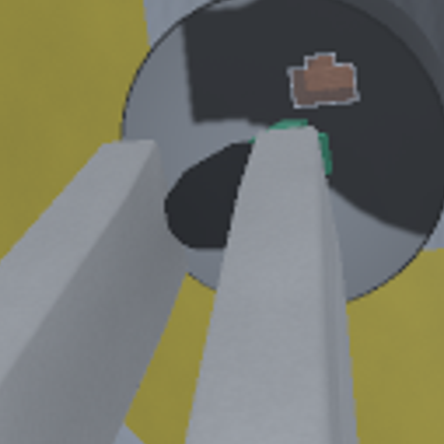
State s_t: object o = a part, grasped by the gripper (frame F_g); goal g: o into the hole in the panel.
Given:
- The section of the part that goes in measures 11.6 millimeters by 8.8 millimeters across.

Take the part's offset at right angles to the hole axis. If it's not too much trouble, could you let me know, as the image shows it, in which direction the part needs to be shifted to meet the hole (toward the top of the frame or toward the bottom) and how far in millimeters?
Toward the top of the frame, 7 mm
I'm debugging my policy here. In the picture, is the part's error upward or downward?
Downward
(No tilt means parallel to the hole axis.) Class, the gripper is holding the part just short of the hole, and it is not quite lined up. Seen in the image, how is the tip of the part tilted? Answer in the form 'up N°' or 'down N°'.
up 4°
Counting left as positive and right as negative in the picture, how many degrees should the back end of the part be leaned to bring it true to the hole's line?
-17°
